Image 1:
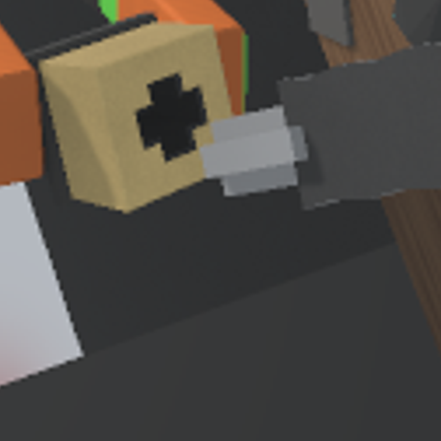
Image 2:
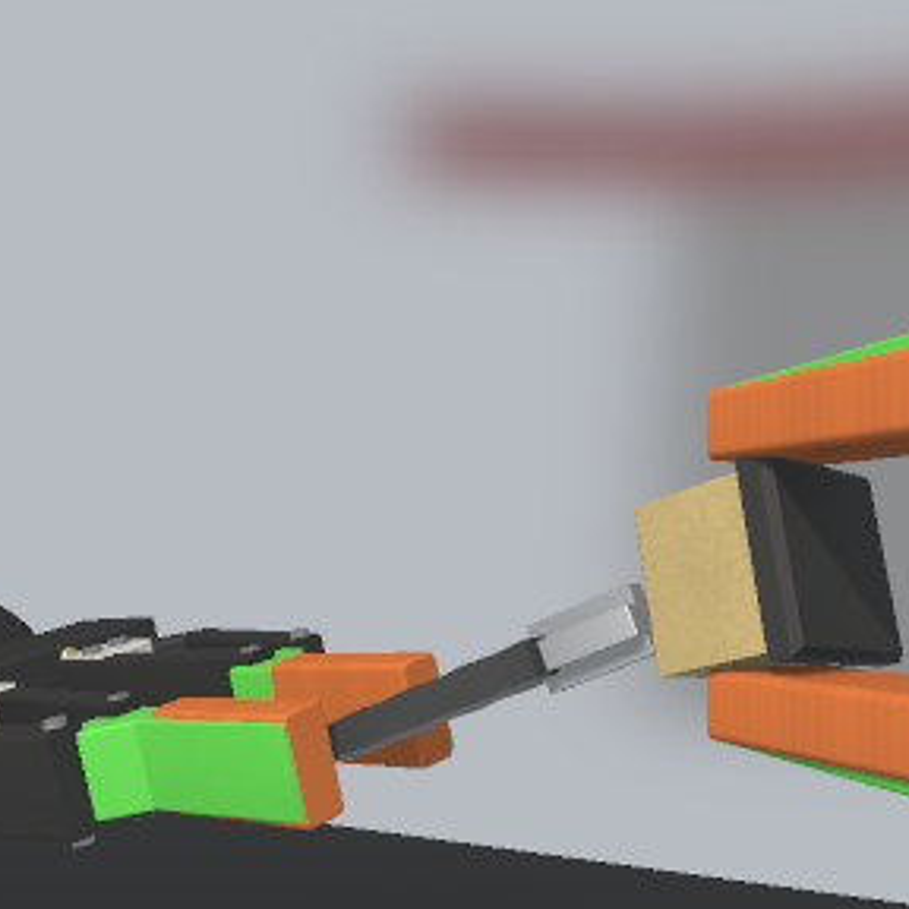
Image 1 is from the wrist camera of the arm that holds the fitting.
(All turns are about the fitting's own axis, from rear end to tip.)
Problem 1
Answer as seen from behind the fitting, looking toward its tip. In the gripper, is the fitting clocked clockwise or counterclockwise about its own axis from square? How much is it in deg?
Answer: Counterclockwise, 7 degrees

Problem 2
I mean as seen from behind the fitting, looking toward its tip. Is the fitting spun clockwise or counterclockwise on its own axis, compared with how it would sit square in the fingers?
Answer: Counterclockwise

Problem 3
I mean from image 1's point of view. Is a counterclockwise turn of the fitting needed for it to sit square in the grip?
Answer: No

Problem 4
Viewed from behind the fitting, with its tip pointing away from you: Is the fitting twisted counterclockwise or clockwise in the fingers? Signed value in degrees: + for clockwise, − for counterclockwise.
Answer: -7
